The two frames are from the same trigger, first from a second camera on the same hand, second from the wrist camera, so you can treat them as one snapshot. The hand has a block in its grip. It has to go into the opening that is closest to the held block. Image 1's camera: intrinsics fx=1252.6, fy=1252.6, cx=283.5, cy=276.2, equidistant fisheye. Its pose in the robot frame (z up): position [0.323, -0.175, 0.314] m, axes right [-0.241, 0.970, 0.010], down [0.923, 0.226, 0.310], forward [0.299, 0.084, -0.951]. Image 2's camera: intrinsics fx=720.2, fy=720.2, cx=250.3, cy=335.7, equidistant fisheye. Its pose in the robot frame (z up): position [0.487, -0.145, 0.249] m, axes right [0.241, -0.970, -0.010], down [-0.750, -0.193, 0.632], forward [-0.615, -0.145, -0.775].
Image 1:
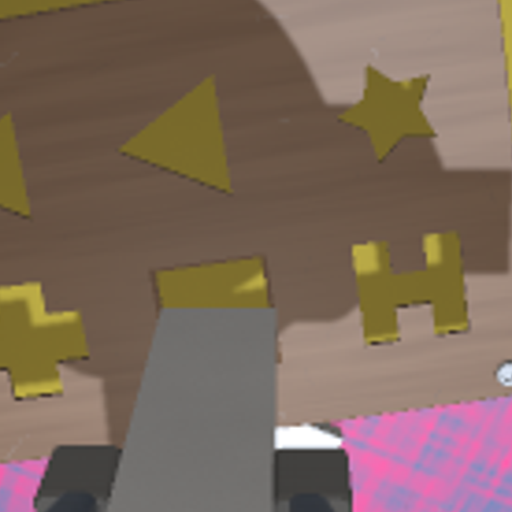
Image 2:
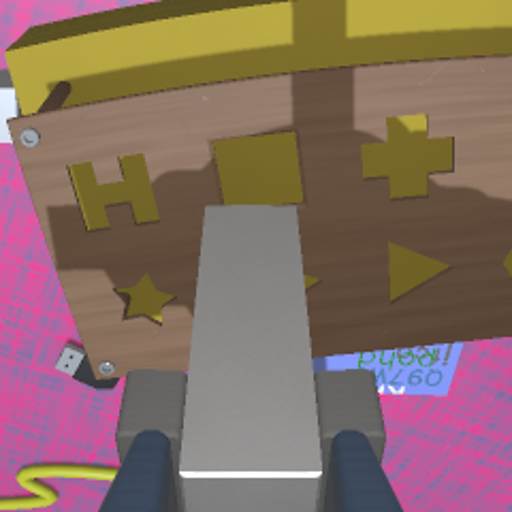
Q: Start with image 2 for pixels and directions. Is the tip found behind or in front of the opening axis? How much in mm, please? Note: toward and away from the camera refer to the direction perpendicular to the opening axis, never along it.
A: behind, 2.5 mm

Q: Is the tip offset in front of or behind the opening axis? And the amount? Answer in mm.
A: behind, 2.5 mm

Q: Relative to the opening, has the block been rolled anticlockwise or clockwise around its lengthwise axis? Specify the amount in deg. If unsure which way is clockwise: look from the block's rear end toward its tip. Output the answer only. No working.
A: clockwise, 8°

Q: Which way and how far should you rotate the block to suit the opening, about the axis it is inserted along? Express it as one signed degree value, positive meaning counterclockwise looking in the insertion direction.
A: +8°

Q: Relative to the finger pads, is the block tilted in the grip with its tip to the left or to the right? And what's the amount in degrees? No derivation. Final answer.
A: 0°

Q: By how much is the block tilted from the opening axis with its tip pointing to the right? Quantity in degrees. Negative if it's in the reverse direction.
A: -1

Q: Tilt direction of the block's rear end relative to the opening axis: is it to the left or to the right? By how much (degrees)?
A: right, 1°
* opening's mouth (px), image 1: (216, 316)
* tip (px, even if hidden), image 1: (219, 360)
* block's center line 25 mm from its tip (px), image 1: (212, 420)
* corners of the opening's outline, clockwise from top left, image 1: (154, 274), (261, 259), (276, 358), (173, 372)
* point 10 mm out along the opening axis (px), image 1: (214, 334)
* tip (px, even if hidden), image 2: (250, 242)
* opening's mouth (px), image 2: (259, 174)
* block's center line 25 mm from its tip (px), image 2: (250, 309)
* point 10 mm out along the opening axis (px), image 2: (259, 192)
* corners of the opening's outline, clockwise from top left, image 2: (212, 143), (294, 132), (303, 205), (225, 214)
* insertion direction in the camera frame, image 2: [0.01, -0.63, 0.77]
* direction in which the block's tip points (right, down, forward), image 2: [0.00, -0.63, 0.77]
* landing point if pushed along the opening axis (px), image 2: (251, 183)
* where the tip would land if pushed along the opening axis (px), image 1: (225, 304)

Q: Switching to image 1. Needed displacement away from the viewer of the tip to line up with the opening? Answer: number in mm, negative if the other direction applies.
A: 2.7

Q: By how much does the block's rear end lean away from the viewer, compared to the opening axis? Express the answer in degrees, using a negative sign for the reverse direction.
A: 0
